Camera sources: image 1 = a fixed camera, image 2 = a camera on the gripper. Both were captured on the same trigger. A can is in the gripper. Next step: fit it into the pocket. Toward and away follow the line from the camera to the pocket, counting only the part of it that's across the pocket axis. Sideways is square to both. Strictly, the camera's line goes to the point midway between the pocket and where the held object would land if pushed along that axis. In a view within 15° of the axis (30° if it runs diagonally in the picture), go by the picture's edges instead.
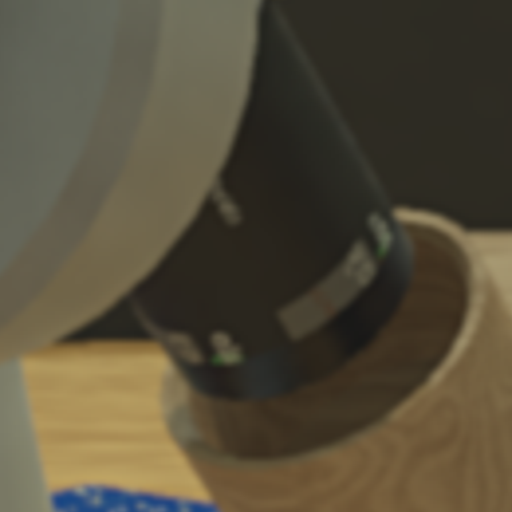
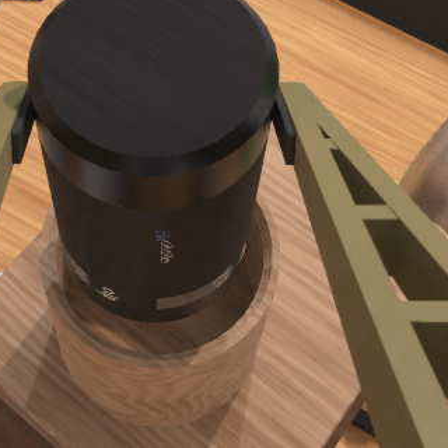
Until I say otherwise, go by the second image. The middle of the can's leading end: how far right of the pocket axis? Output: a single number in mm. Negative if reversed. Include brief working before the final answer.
Leading end at (154, 236), pocket at (159, 247)
Gap along the axis ≈ 5.8 mm
Pushed straight in, it lands at (154, 247)
Its miss has a component of 5.1 px left
Scale that way ≈ 4.6 px/mm
Offset = 5.1 / 4.6 = 1.1 mm
So: -1.1
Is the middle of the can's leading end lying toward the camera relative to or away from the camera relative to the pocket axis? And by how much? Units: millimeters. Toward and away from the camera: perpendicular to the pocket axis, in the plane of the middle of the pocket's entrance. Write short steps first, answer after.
The second image: leading end at (154, 236), pocket at (159, 247)
The first image: leading end at (297, 312), pocket at (321, 336)
Let g be the gap along the axis, d the offset away from the second image's camera, and s the offset to the right in the second image
s ≈ -1.1 mm
In the second image it looks 2.3 mm out along the axis: 0.4 g + 0.92 d + 0.01 s = 2.3
In the first image it looks 4.8 mm out along the axis: 0.81 g + 0.58 d - 0.09 s = 4.8
Solving: g = 5.8 mm, d = 0.0 mm
So: 0.0 mm
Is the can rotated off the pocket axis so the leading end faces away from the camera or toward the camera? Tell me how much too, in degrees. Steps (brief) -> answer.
If it were straight, the can would be seen about 24° from end-on
It's seen about 24° from end-on
Its rear end leans 24 - 24 = 0°
So: 0°
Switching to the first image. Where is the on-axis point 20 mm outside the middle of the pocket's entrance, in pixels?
(263, 239)
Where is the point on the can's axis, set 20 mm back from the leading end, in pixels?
(238, 214)
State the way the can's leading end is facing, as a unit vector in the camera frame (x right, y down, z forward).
[0.39, 0.74, 0.54]
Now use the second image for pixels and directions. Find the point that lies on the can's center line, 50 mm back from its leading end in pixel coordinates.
(153, 112)
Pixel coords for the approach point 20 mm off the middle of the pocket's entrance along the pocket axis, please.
(159, 206)
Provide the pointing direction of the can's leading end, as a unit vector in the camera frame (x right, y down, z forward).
[0.02, 0.56, 0.82]
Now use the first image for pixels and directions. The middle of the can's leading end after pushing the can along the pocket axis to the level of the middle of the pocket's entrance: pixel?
(314, 339)
